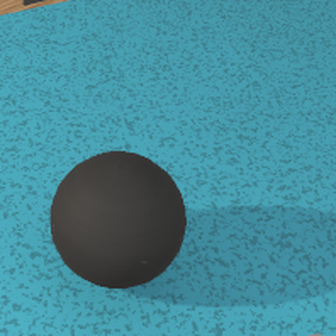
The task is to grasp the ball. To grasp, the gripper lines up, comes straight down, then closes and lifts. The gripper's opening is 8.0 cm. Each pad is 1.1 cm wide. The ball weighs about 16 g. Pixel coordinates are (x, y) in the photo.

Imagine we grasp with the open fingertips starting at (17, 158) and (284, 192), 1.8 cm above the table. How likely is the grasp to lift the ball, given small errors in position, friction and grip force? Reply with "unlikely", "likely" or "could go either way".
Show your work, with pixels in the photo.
Way in: clear.
The fingers overlap it by 1.0 cm from their tips.
They only catch its edge, so the first finger pushes it aside.
Answer: unlikely
